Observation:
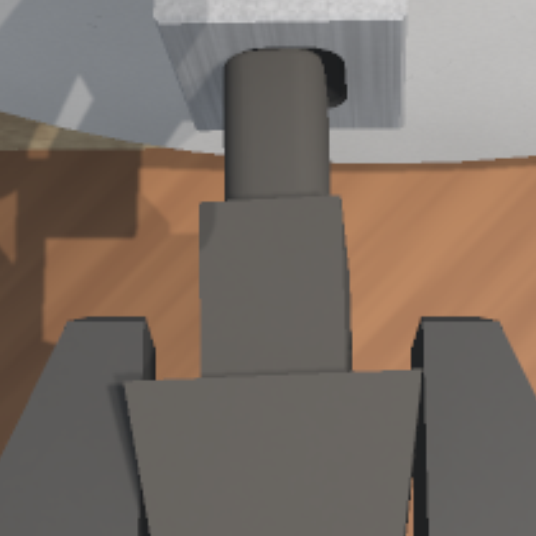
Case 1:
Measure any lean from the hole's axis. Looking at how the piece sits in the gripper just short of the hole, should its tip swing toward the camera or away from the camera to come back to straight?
Its tip should swing 3.4° toward the camera.
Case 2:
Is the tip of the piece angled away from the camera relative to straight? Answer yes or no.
yes
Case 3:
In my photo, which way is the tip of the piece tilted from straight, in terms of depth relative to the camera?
Away from the camera
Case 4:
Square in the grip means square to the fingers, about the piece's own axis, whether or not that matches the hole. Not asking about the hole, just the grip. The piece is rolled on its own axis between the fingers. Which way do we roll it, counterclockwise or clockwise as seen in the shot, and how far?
Clockwise, 4.7°
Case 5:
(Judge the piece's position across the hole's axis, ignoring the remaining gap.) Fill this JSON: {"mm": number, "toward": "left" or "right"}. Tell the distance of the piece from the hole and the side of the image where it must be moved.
{"mm": 1.2, "toward": "right"}
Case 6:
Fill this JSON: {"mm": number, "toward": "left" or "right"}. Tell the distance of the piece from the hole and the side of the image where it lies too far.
{"mm": 1.2, "toward": "left"}
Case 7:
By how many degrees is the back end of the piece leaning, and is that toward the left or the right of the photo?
2.2°, toward the right.
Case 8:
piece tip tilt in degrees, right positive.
-2.2
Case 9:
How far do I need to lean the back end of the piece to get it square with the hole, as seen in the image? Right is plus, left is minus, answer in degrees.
-2.2°
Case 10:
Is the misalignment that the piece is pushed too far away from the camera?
No
